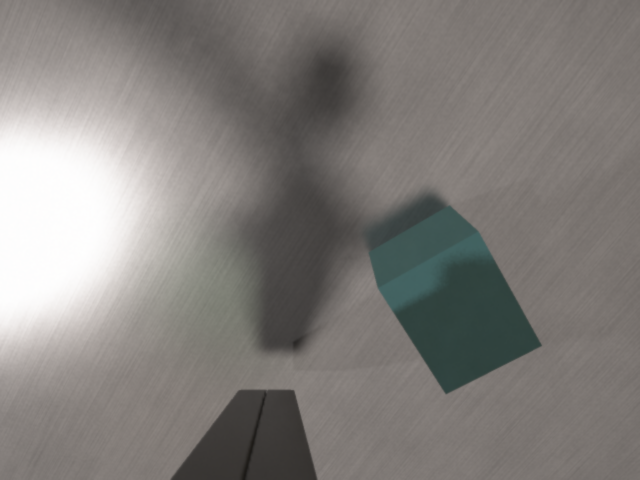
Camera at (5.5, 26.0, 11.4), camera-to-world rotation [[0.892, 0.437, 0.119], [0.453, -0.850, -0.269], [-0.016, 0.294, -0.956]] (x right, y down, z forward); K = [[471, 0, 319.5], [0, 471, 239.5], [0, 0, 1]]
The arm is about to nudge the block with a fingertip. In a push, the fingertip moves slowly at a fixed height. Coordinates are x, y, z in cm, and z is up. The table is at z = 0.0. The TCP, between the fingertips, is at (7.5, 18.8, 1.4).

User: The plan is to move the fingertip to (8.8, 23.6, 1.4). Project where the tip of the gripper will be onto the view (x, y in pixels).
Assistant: (409, 263)

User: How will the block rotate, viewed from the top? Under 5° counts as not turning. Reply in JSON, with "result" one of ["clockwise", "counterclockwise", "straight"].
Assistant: {"result": "clockwise"}

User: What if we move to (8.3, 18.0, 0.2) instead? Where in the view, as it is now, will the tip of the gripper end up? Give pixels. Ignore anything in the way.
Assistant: (288, 409)

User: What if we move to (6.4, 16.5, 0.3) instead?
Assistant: (202, 425)
